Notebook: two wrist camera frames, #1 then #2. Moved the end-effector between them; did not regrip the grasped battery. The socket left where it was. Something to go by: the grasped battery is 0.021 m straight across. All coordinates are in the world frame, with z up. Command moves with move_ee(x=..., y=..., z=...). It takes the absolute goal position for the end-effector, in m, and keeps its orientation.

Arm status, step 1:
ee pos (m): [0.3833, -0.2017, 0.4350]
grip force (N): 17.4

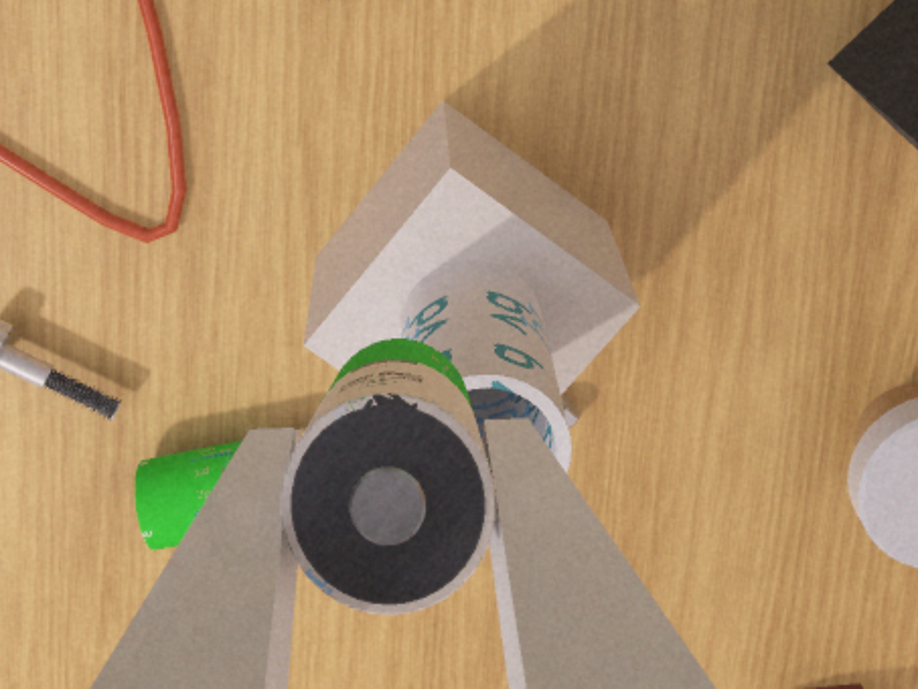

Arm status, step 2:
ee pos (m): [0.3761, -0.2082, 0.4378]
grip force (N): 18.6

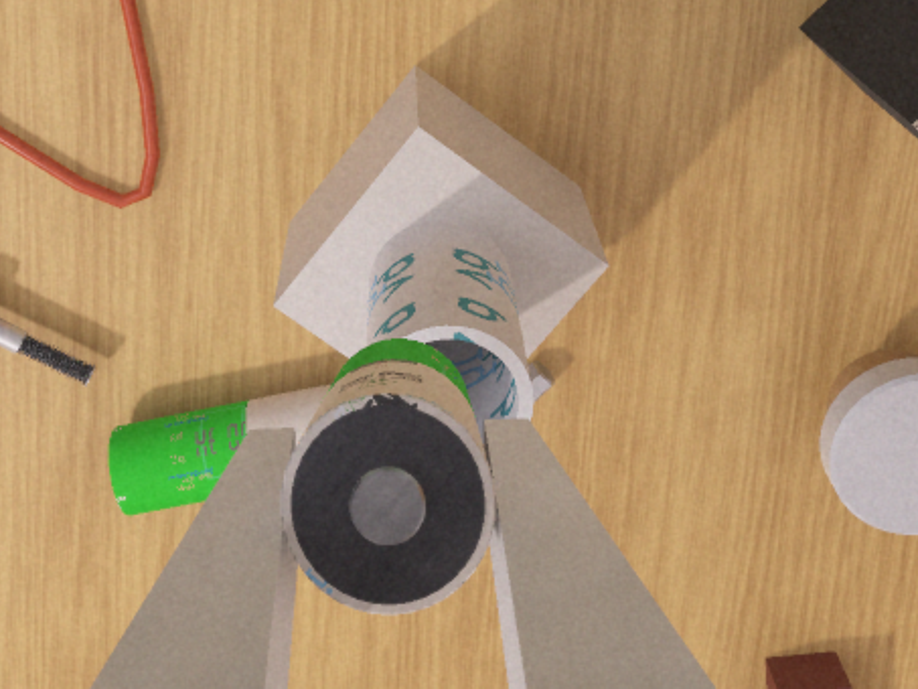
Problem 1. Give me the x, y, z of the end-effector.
[0.3761, -0.2082, 0.4378]
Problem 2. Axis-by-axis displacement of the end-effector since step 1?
[-0.0072, -0.0065, 0.0028]
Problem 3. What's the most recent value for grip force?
18.6 N
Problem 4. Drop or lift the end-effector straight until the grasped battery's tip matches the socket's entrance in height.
move_ee(x=0.3761, y=-0.2082, z=0.4132)
